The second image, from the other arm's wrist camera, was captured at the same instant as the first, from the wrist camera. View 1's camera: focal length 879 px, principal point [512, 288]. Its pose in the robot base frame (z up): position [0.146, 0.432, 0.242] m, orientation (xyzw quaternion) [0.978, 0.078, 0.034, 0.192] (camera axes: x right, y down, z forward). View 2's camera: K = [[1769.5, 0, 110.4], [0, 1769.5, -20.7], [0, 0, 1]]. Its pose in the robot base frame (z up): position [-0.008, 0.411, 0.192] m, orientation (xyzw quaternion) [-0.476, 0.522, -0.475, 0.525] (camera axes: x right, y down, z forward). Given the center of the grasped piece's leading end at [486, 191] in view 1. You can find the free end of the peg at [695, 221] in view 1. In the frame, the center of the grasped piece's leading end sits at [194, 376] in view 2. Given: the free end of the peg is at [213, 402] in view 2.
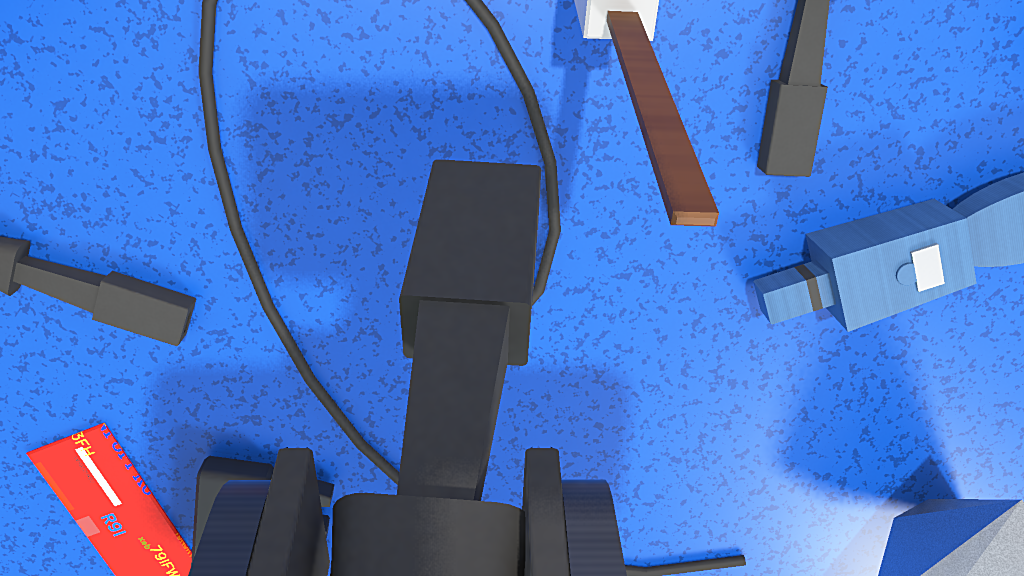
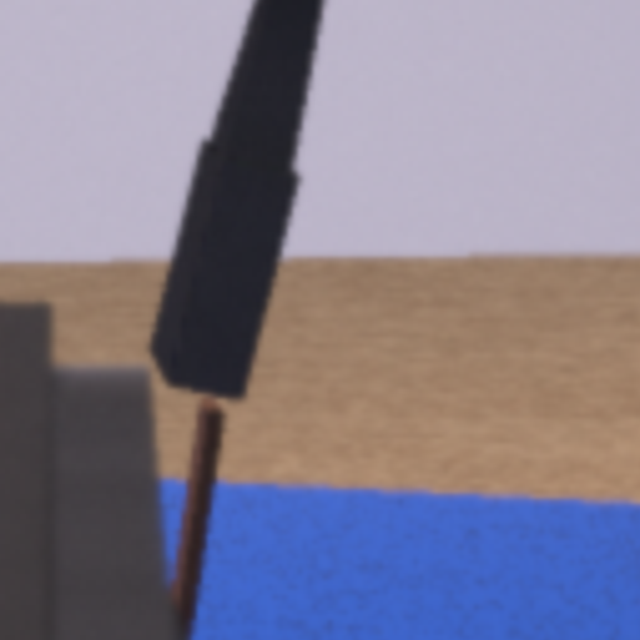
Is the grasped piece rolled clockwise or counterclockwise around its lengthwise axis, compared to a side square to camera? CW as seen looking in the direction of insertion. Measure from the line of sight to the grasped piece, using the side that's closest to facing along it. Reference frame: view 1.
counterclockwise
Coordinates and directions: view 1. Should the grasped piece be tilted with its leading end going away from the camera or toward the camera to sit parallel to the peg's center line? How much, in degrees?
away, 3 degrees
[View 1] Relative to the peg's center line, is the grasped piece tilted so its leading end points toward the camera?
yes
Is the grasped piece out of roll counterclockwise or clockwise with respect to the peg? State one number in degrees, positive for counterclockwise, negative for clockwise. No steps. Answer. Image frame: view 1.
1
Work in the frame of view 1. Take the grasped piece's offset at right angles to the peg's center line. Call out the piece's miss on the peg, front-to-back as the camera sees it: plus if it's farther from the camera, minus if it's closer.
-13.2 mm
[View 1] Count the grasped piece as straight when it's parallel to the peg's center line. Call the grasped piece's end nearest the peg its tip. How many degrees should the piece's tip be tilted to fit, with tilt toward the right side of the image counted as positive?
-6°
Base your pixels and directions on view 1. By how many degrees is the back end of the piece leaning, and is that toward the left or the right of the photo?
6°, toward the left.
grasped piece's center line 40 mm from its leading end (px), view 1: [433, 536]
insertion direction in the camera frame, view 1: [-0.03, -0.60, 0.80]
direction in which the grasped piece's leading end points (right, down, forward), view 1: [0.07, -0.66, 0.75]
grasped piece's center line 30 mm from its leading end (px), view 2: [276, 52]
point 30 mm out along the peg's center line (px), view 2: [256, 114]
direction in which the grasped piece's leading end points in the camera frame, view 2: [-0.24, 0.97, 0.05]
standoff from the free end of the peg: 6.8 mm
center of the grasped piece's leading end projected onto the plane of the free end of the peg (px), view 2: [182, 452]
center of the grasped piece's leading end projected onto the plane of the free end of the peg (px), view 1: [486, 158]
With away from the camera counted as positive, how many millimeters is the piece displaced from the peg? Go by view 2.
-24.8 mm
